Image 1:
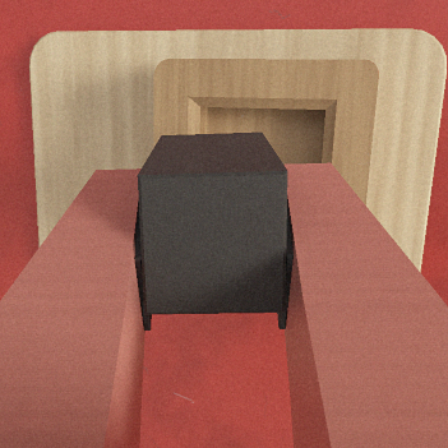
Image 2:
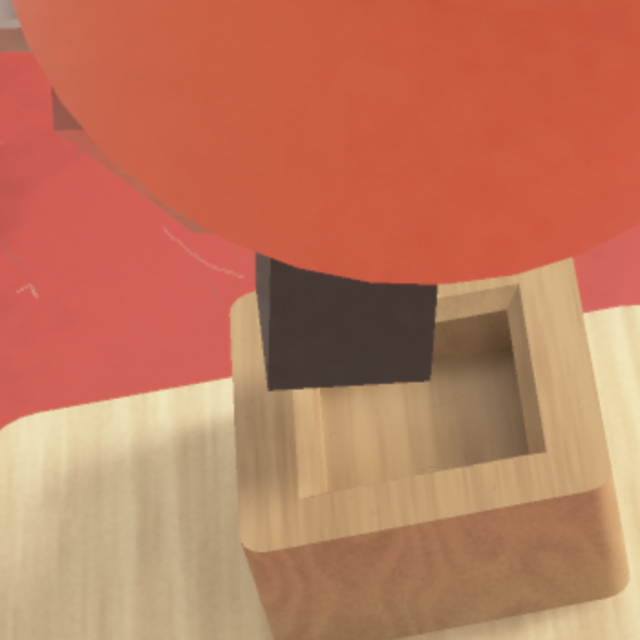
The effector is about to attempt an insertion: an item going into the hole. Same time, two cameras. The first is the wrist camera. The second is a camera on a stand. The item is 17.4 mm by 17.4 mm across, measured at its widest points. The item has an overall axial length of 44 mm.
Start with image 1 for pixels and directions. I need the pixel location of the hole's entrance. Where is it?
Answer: x=256, y=173

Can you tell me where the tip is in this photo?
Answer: x=212, y=183

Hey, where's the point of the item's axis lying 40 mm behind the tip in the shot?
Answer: x=212, y=238

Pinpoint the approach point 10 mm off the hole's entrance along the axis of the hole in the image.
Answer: x=247, y=181

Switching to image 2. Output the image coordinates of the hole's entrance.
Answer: x=413, y=386

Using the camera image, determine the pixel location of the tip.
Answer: x=341, y=332

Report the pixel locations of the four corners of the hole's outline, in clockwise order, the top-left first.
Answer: x=305, y=333, x=504, y=297, x=526, y=442, x=316, y=482

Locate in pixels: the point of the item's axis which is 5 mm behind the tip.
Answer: x=342, y=299

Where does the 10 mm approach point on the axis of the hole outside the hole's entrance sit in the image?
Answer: x=398, y=325

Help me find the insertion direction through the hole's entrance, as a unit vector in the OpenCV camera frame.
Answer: [0.07, 0.72, 0.69]

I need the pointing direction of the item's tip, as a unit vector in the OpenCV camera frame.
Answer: [-0.15, 0.74, 0.65]

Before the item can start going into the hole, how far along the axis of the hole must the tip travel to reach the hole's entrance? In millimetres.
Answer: 11.1 mm

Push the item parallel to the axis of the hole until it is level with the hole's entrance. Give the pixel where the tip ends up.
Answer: x=359, y=400

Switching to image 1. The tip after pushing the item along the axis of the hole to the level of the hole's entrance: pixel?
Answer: x=224, y=174

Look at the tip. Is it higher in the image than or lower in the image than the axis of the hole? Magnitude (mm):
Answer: lower, 0.5 mm

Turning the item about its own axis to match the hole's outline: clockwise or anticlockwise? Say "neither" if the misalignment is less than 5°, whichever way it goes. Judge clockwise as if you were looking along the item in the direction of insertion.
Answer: neither

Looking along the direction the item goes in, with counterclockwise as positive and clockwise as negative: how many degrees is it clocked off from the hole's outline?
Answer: 2.5°

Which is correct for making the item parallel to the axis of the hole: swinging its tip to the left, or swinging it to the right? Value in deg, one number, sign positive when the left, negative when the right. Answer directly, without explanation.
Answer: -12.6

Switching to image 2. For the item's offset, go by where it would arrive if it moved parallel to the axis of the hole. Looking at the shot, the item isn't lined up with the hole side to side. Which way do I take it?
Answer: Right

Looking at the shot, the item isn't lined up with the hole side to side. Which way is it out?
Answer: Left
